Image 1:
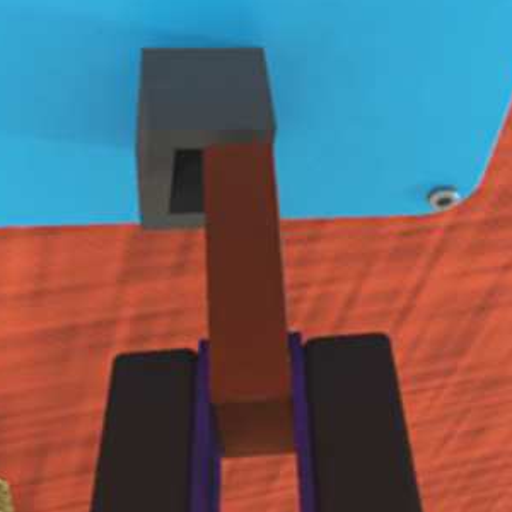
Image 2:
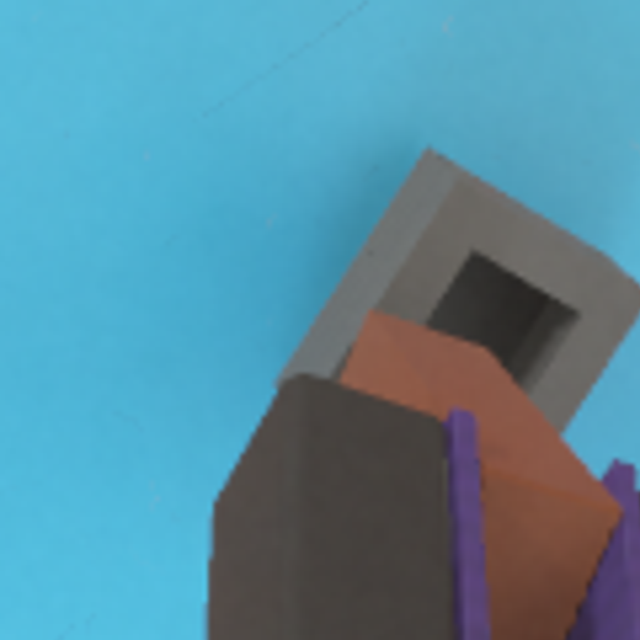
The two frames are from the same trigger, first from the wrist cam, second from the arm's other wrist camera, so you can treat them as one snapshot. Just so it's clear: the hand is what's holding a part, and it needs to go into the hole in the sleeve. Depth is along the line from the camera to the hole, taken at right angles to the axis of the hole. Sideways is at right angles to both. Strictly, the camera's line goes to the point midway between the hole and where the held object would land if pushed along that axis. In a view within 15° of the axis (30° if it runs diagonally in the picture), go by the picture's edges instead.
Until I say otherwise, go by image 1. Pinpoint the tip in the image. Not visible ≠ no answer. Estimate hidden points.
(242, 174)
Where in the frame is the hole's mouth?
(206, 181)
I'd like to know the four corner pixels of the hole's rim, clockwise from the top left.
(174, 148), (245, 147), (235, 212), (168, 214)
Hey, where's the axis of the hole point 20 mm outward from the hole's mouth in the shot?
(222, 327)
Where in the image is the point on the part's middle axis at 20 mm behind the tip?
(250, 325)
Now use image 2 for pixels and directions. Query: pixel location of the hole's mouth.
(473, 365)
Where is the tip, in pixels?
(390, 416)
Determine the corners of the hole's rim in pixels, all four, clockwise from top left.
(473, 248), (582, 314), (473, 480), (364, 416)
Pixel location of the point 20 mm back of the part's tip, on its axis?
(459, 522)
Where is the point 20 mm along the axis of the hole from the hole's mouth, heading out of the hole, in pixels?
(532, 450)
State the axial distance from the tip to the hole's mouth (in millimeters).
3 mm
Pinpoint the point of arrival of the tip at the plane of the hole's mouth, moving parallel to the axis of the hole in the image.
(383, 404)
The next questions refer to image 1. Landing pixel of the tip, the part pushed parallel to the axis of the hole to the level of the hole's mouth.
(239, 154)
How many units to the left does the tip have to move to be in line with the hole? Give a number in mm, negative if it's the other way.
4
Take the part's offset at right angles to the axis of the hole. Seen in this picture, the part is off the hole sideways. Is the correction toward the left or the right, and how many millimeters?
Toward the left, 4 mm
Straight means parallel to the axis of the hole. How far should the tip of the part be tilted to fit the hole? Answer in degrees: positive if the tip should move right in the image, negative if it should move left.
-3.8°
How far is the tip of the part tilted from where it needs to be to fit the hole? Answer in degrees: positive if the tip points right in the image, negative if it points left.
+3.8°
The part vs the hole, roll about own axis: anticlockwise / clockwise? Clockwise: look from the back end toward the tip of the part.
Anticlockwise
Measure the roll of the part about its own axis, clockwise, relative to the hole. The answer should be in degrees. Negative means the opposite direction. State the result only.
-10.9
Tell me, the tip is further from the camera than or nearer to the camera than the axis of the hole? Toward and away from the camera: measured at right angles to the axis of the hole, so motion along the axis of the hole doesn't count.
Nearer
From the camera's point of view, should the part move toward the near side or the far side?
Toward the far side.
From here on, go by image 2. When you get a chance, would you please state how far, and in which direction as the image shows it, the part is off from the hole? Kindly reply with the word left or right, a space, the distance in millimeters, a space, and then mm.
left 6 mm
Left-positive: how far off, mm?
6 mm
